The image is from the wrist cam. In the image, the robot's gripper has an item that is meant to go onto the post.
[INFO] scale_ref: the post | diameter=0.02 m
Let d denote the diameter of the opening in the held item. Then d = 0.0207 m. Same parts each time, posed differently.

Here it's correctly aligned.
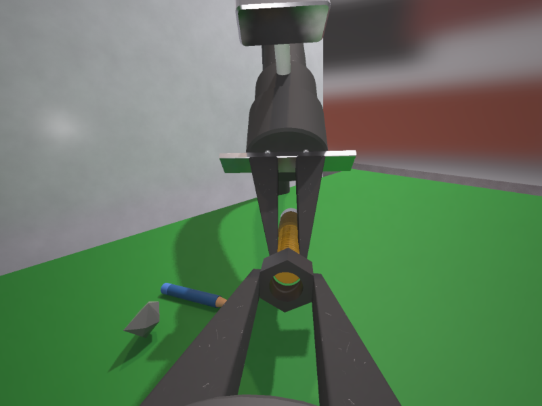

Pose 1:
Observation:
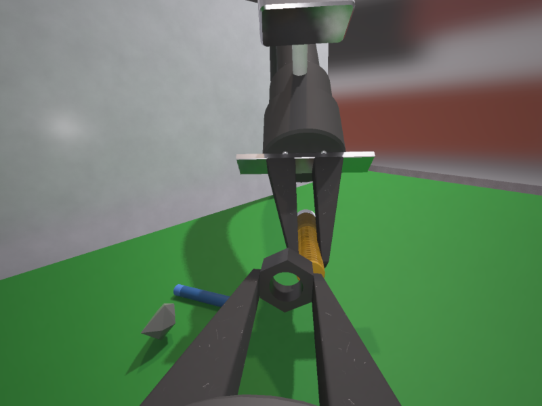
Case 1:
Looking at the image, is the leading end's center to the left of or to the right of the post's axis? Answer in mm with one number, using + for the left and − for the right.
+16
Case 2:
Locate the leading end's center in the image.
(287, 272)
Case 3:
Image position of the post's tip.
(310, 274)
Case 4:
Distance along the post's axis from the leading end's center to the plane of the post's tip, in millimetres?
0 mm

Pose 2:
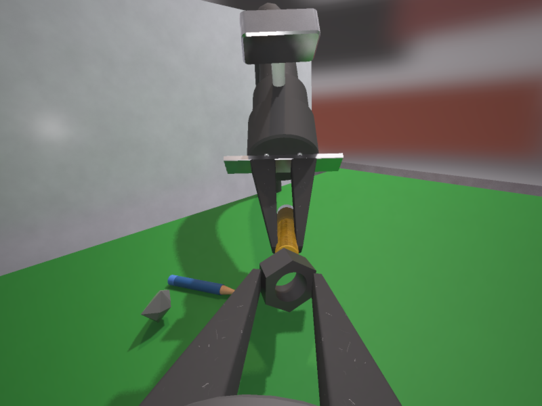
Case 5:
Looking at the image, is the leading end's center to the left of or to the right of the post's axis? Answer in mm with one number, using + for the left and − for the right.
+3
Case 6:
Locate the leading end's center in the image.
(282, 272)
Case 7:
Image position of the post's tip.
(286, 256)
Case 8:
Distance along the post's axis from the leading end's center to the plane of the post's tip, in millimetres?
33 mm

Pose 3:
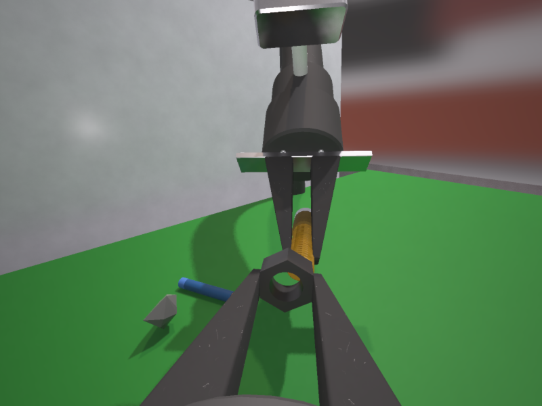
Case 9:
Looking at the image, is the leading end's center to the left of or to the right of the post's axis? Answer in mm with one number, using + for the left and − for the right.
+8
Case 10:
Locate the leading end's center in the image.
(287, 272)
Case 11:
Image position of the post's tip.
(300, 269)
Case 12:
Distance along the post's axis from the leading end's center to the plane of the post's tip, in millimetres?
5 mm
